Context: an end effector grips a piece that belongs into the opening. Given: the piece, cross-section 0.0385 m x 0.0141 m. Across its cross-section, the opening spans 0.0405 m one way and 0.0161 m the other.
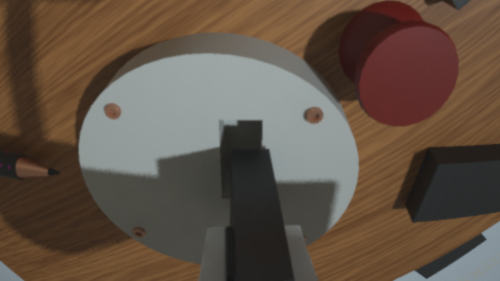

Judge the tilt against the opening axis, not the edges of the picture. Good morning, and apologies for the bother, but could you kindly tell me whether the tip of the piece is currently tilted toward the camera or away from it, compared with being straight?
Away

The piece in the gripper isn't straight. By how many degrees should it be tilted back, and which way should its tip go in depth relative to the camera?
2°, tip toward the camera

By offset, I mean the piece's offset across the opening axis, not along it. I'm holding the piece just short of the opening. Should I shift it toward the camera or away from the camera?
I should shift it toward the camera.

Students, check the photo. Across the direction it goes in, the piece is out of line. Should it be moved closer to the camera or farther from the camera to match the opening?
Closer

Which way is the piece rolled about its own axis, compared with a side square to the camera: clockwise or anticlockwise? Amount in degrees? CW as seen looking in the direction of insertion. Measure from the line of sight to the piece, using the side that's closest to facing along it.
6° clockwise

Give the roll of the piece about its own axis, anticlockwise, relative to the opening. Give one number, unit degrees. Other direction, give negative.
-2

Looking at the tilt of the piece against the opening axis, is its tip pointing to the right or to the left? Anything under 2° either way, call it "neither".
Left

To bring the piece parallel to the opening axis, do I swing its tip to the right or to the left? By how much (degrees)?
5° right

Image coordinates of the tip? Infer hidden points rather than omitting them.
(248, 187)

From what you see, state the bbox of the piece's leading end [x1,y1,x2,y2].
[231, 149, 267, 219]

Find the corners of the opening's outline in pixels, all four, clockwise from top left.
(218, 119), (262, 120), (260, 199), (222, 198)

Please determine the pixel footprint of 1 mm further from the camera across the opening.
1.9

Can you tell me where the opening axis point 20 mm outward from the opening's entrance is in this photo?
(238, 198)

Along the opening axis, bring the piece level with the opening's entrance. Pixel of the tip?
(248, 181)
